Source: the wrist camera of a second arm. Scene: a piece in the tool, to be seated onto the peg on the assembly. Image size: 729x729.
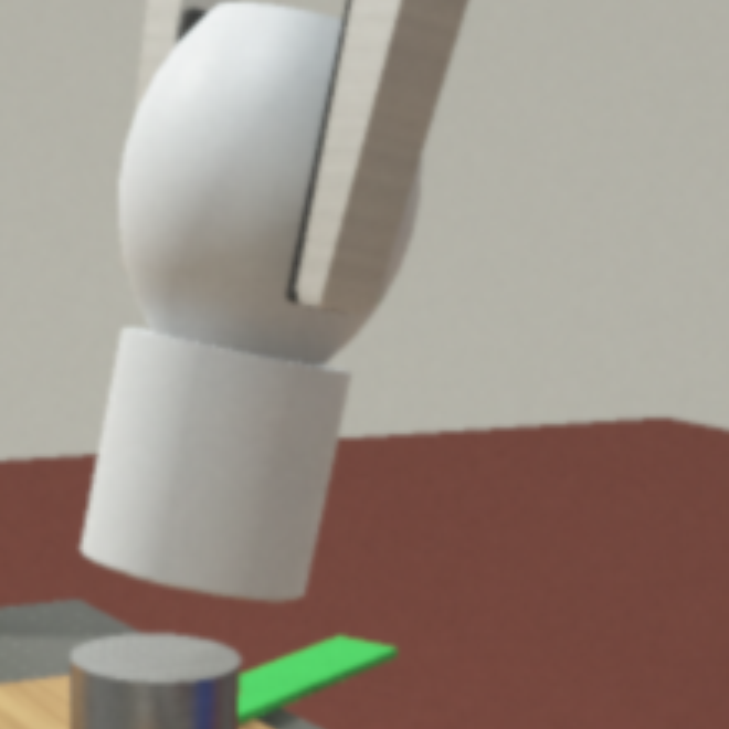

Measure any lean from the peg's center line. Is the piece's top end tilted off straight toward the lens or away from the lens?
Away from the lens, 5 degrees.

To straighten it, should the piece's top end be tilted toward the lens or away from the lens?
Toward the lens, 5 degrees.

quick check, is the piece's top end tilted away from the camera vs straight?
yes

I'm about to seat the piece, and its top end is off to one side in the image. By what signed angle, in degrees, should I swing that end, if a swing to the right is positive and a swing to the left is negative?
-10°

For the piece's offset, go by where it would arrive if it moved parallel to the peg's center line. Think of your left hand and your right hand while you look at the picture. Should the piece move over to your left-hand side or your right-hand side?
It should move over to the left-hand side.

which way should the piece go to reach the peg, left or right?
left
